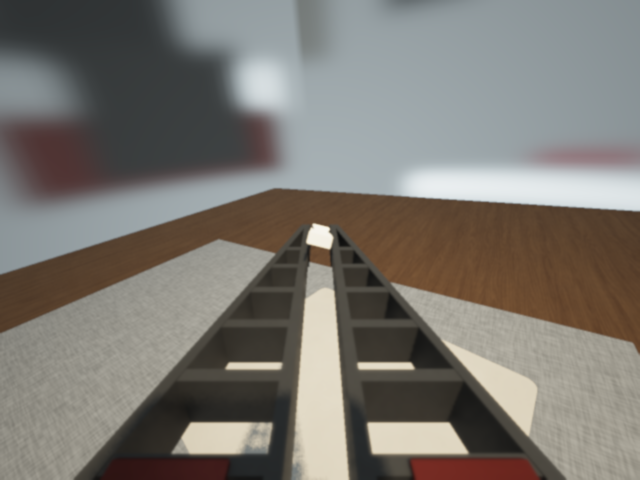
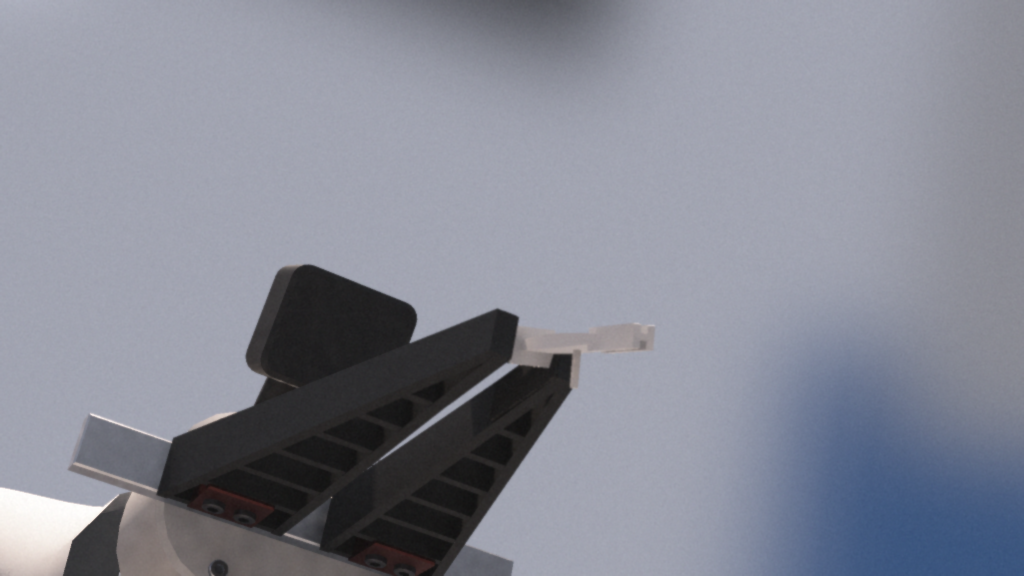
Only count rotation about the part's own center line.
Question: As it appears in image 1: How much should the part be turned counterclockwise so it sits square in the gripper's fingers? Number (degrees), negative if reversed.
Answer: 14
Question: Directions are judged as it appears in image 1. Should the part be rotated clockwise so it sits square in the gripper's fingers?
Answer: no
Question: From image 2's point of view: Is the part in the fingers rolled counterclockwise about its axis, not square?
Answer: yes
